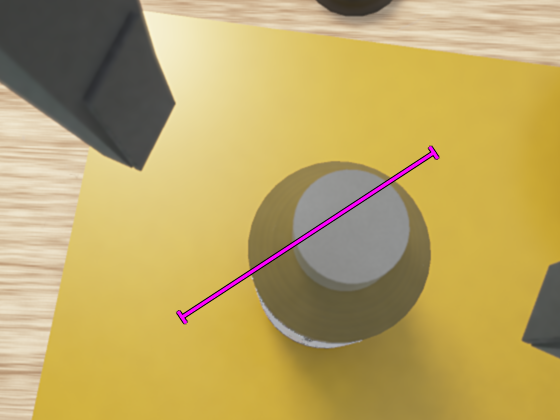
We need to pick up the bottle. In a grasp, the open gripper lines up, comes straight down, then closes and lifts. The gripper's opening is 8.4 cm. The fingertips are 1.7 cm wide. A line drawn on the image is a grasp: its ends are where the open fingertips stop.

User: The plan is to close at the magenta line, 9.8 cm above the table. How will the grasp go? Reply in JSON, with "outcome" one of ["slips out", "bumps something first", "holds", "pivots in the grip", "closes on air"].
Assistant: {"outcome": "holds"}
